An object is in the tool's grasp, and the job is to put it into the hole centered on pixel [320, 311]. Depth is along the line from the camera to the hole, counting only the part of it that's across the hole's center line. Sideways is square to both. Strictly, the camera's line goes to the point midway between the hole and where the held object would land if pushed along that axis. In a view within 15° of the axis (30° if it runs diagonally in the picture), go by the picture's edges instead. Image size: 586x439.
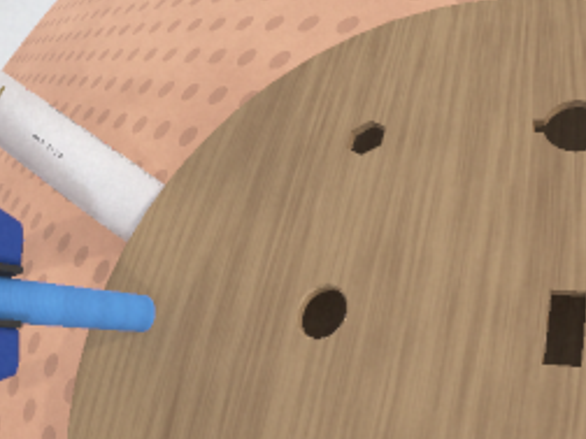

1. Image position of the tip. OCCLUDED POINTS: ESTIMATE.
(143, 313)
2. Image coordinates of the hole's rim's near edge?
(341, 321)
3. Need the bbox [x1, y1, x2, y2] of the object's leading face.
[131, 295, 155, 331]
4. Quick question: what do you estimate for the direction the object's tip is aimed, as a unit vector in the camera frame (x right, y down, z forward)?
[0.43, 0.07, 0.90]
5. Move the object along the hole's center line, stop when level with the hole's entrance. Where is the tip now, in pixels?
(147, 315)
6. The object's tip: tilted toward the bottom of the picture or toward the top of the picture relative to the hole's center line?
up
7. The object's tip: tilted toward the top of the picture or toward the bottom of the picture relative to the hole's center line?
up
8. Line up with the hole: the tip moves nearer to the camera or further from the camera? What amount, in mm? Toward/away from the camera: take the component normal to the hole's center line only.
36.3 mm nearer
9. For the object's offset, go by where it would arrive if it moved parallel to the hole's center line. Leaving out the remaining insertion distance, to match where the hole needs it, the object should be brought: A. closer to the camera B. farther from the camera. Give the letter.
A
